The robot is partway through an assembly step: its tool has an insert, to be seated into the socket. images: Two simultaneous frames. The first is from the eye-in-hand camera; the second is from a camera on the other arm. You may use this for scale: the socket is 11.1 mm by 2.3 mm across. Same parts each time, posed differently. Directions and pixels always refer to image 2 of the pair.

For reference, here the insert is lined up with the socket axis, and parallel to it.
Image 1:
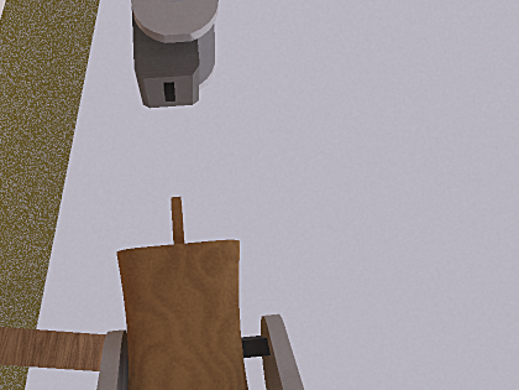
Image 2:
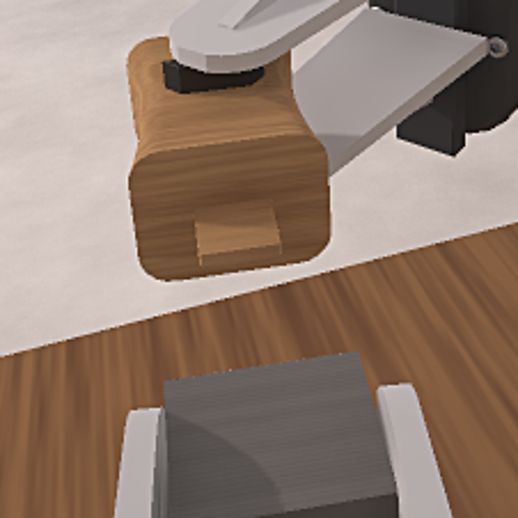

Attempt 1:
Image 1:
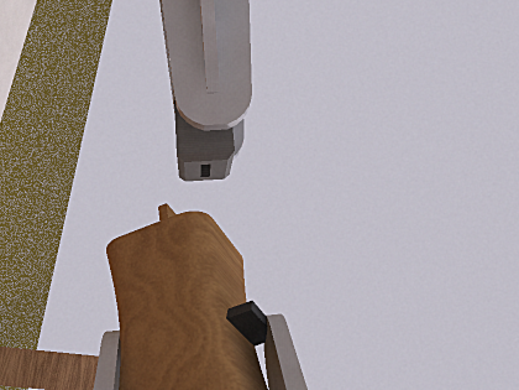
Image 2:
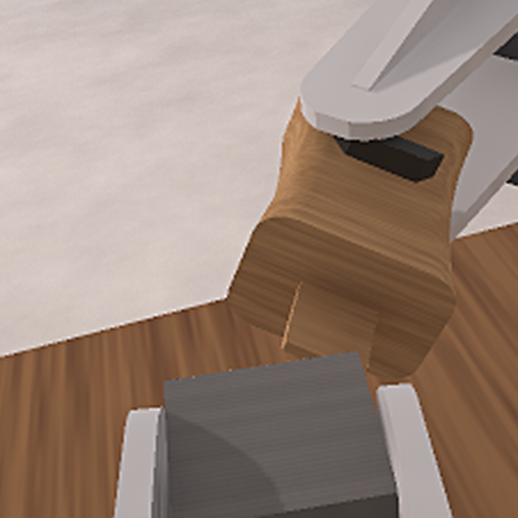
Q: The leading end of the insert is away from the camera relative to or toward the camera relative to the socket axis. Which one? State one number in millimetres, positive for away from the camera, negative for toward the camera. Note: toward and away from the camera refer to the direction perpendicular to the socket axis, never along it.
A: +8.9
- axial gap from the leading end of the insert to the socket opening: 11.9 mm

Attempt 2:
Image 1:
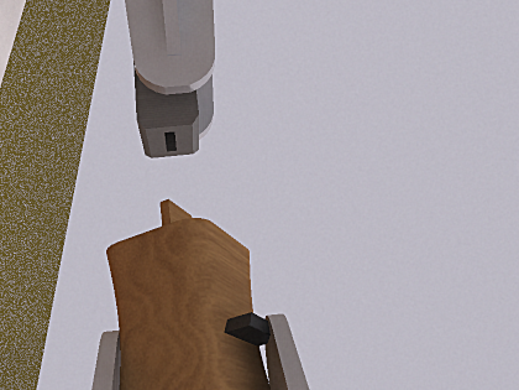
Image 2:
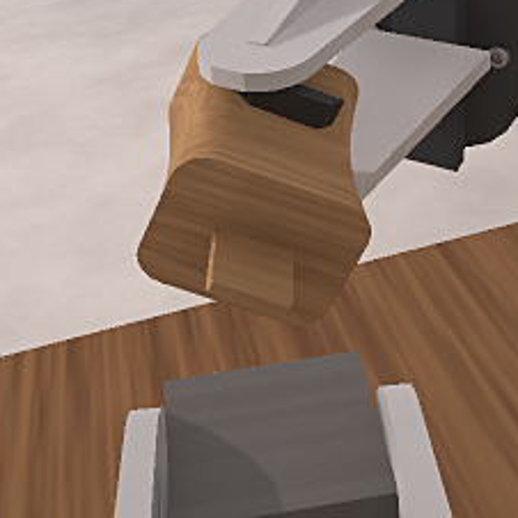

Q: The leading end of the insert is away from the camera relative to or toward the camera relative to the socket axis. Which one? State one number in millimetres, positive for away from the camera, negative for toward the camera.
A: 0.0
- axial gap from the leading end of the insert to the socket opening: 15.4 mm

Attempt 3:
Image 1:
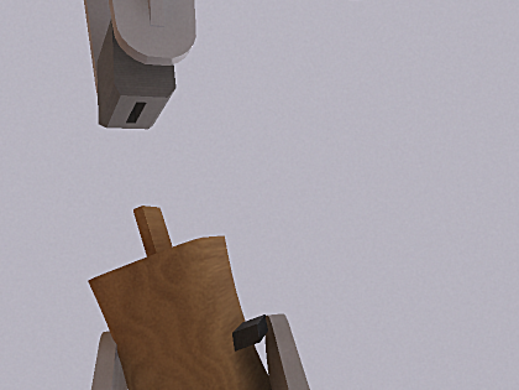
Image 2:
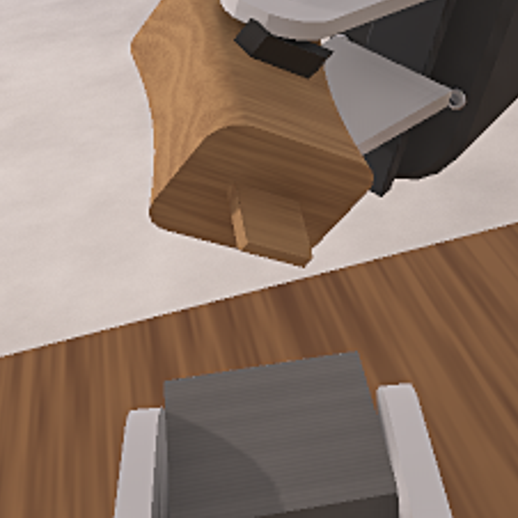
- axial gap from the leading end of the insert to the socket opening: 22.7 mm
